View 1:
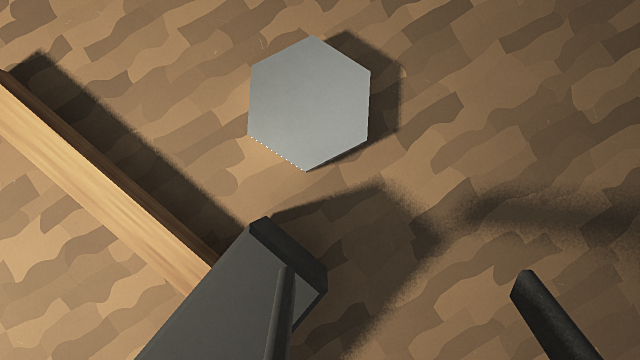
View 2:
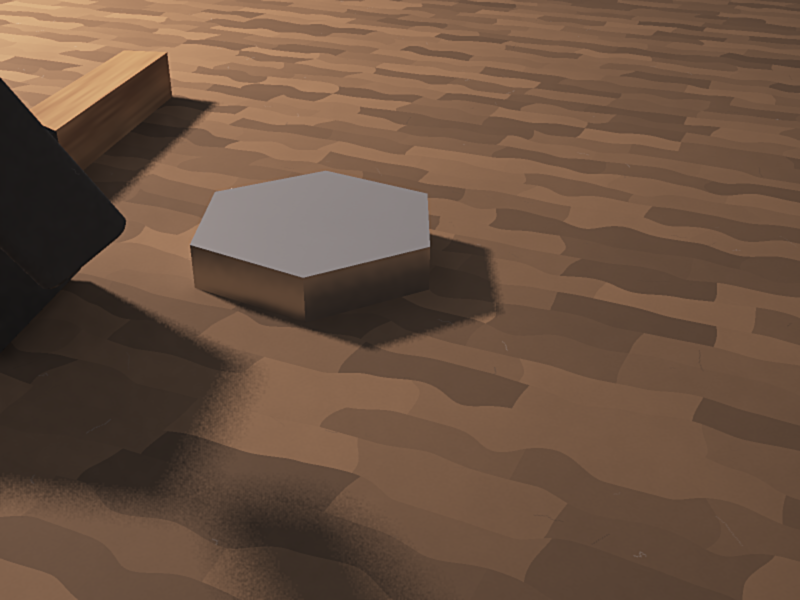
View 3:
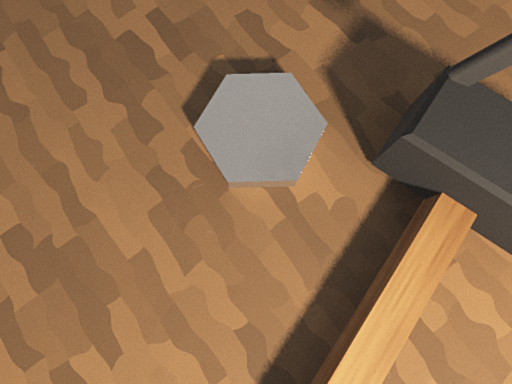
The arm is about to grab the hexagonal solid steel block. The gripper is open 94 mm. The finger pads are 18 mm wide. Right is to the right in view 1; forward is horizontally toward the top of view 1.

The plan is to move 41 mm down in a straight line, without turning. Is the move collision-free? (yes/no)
no
